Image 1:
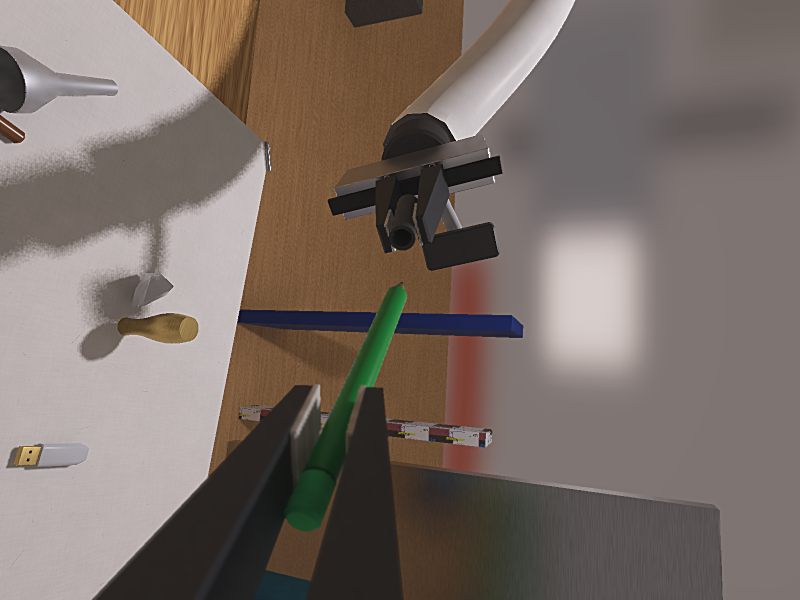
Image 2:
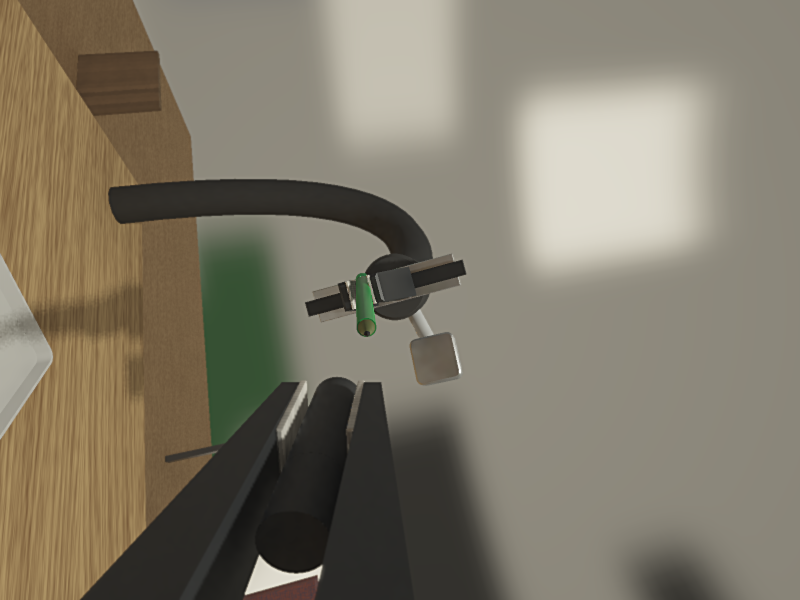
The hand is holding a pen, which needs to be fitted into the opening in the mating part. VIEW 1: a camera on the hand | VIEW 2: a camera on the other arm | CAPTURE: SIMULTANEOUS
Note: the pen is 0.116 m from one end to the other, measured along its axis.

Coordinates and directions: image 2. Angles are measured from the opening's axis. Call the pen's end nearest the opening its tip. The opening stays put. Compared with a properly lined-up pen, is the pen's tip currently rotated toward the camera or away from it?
The tip is rotated 4° toward the camera.
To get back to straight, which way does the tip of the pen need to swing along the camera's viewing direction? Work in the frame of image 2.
Away from the camera
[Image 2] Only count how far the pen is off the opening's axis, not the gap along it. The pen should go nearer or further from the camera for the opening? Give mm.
Further, 1.2 mm.
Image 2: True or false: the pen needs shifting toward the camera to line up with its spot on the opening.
False
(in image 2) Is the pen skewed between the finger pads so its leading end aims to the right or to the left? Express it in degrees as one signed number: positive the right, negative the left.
9
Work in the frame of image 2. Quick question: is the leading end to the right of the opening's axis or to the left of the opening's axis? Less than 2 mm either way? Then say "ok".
Right
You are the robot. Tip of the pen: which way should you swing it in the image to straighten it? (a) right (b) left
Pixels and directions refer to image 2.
b
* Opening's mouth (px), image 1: (402, 238)
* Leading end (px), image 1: (402, 282)
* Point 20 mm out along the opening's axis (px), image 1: (399, 253)
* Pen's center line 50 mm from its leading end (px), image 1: (373, 349)
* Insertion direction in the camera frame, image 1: [0.06, -0.49, 0.87]
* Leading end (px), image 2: (367, 335)
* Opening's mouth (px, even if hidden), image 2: (338, 398)
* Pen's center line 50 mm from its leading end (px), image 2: (364, 304)
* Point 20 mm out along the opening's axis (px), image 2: (346, 370)
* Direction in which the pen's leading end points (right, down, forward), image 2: [0.12, 0.24, -0.96]
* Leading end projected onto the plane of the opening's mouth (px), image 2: (351, 398)
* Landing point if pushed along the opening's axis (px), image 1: (409, 236)
